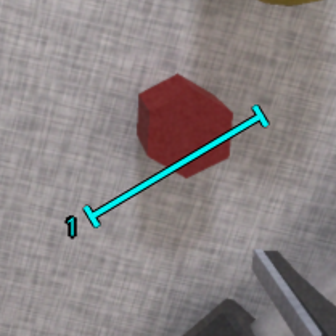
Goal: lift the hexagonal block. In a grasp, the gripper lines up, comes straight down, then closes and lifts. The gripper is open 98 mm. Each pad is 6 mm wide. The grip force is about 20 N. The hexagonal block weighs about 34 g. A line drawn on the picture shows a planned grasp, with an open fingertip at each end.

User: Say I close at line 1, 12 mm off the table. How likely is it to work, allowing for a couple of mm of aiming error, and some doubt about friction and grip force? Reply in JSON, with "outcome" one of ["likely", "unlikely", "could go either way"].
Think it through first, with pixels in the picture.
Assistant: Open fingertips: (91, 216) and (260, 116)
Way in: clear.
The fingers overlap it by 17 mm from their tips.
They only catch its edge, so the first finger pushes it aside.
Answer: {"outcome": "unlikely"}
